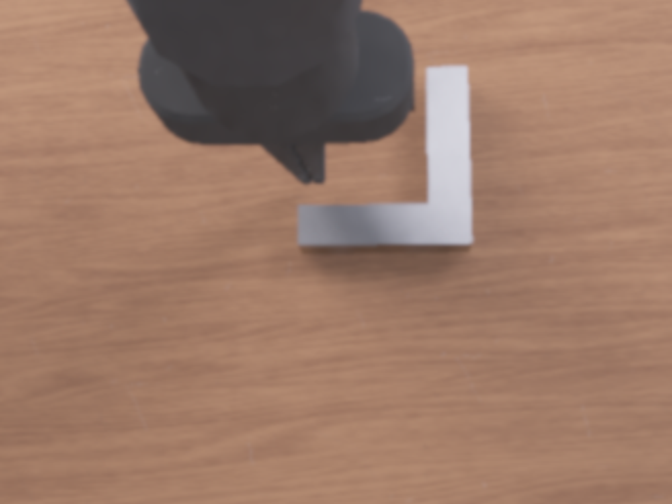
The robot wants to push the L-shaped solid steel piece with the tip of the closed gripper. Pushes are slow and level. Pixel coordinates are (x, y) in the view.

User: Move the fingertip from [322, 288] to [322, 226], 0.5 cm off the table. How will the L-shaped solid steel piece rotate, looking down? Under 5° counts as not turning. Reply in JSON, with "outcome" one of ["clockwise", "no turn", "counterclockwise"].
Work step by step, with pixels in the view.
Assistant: In the view, it goes mostly up.
The center of mass is at [414, 187].
The push's line passes left of the center of mass.
Pushing up, left of the center of mass, turns it clockwise.
Answer: {"outcome": "clockwise"}
